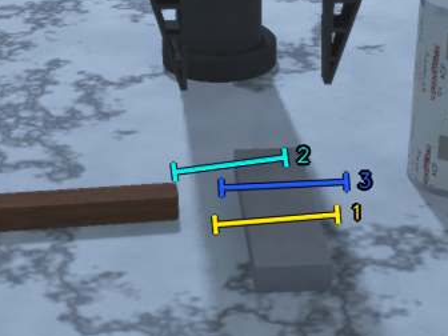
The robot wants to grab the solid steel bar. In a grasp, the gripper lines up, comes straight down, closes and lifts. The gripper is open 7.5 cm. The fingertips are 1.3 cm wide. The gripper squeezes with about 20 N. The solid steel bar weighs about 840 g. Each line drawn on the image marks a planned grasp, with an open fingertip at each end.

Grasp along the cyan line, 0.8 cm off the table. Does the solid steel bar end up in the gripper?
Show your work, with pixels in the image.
Open fingertips: [174, 172] and [285, 157]
Way in: a finger hits the solid steel bar at [288, 150].
Answer: No
